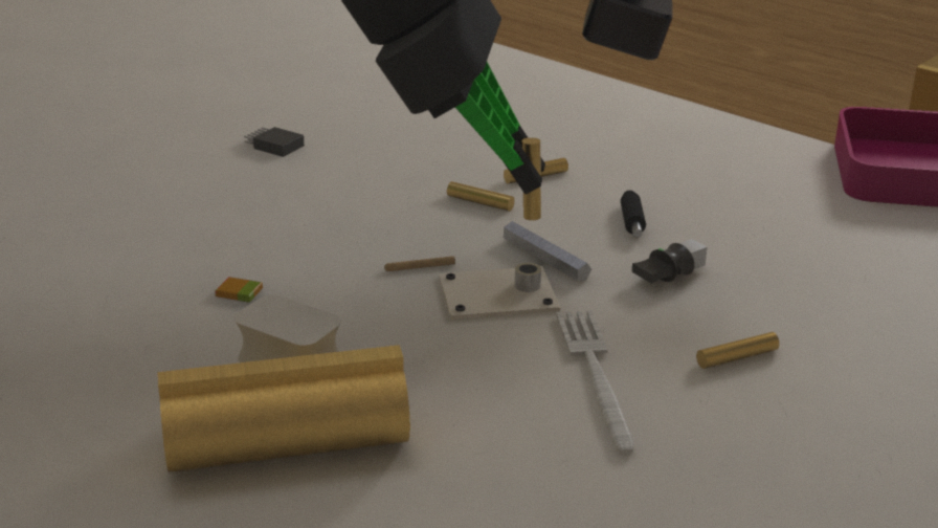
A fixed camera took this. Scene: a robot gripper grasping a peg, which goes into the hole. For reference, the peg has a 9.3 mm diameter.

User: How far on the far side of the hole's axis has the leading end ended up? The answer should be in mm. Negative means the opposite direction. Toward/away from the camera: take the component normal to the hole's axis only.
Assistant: 1.1

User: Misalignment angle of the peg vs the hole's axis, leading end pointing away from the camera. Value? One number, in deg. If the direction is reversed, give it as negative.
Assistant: -2

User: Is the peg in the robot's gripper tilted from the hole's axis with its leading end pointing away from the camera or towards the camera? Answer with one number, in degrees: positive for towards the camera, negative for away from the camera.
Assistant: 2
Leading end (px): (532,216)
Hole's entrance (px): (528,268)
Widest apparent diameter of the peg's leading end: 18 px
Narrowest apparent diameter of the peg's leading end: 7 px
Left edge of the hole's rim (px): (518,268)
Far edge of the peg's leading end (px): (532,213)
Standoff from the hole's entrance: 30.1 mm
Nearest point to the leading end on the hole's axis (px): (529,217)
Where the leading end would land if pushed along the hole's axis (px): (530,267)
